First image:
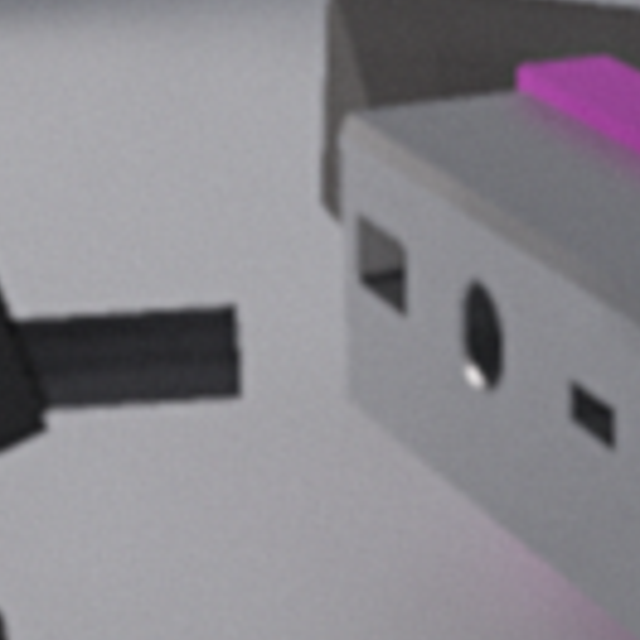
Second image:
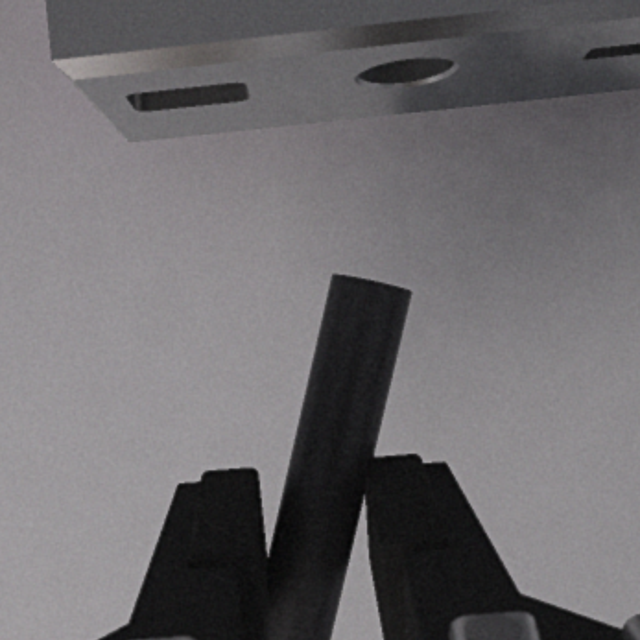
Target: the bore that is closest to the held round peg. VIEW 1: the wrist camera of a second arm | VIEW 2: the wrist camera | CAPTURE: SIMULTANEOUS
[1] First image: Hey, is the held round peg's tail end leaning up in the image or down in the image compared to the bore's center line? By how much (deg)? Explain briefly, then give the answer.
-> Leading end at (239, 351)
10 mm back along its center line: (134, 358)
If it were straight, that would be at (140, 367)
The difference has a component of 9.8 px up in the image
At about 10.49 px/mm, that's 9.8 / 10.49 = 0.9 mm
Its tail end leans asin(0.9 / 10) = 5° that way, so its leading end points down in the image
=> up, 5°
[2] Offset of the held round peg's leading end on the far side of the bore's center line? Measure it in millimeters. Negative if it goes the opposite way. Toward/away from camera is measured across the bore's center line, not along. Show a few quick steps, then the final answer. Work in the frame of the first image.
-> The first image: leading end at (239, 351), bore at (480, 334)
The second image: leading end at (372, 283), bore at (406, 74)
Let g be the gap along the axis, d the offset away from the first image's camera, and s the offset downward in the first image
s ≈ -2.1 mm
In the first image it looks 22.9 mm out along the axis: 0.92 g + 0.39 d = 22.9
In the second image it looks -5.6 mm across the axis (right is positive): -0.96 d + 0.27 s = -5.6
Solving: g = 22.7 mm, d = 5.2 mm
=> 5.2
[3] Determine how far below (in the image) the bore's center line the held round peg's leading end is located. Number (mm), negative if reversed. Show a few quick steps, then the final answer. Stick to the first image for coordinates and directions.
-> Leading end at (239, 351), bore at (480, 334)
Gap along the axis ≈ 22.7 mm
Pushed straight in, it lands at (456, 317)
Its miss has a component of 20.9 px up in the image
Scale that way ≈ 10.16 px/mm
Offset = 20.9 / 10.16 = 2.1 mm
=> -2.1
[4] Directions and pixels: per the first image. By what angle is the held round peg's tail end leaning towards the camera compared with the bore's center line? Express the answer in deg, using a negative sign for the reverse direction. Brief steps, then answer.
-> If it were straight, the held round peg would be seen about 71° from end-on
It's seen about 88° from end-on
Its tail end leans 88 - 71 = 17° away from the camera, so its leading end points towards the camera
=> -17
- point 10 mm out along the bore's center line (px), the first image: (385, 350)
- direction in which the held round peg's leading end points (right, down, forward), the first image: [0.99, -0.07, 0.13]
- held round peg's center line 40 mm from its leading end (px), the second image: (294, 620)
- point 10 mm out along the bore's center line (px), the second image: (413, 164)
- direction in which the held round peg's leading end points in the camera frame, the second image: [0.22, -0.97, -0.10]
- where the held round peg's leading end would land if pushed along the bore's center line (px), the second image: (355, 79)
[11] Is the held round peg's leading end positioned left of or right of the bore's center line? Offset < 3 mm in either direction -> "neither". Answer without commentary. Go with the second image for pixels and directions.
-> left
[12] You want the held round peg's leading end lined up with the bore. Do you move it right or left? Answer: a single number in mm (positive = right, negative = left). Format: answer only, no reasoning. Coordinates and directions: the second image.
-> 5.6
